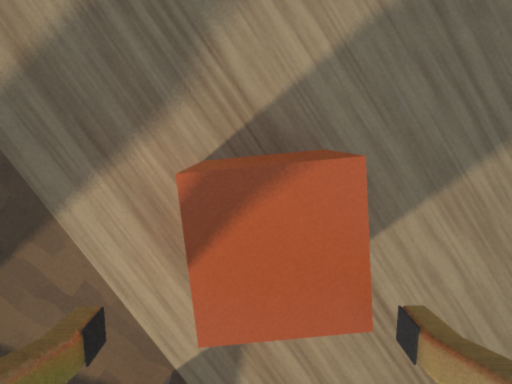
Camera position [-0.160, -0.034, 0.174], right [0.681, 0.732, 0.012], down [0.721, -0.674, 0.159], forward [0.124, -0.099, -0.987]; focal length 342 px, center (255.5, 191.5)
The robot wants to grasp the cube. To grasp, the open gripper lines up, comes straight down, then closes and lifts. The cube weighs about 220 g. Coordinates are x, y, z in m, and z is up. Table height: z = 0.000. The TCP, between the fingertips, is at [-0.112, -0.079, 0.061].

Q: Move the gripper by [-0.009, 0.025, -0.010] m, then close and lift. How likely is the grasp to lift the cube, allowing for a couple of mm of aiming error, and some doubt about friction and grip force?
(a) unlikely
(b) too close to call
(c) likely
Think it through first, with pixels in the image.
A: Open fingertips: [144, 251] and [421, 250]
Their height above the table: 0.051 m
Way in: clear.
The fingers overlap it by 0.011 m from their tips.
Width at the pads: 0.063 m
Once gripped, the pads press on it about 5° from head-on.
Weight: about 220 g
Center of mass: [272, 231], 0.002 m horizontally from the middle of where it's gripped
The pads can hold that.
Answer: c

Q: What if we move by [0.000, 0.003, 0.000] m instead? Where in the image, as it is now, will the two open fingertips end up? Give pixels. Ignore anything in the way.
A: [112, 317] and [404, 316]

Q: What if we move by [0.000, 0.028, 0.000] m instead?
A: [160, 273] and [458, 272]

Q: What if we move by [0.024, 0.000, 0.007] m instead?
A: [147, 382] and [449, 380]

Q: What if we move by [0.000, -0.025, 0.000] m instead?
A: [58, 367] and [344, 365]
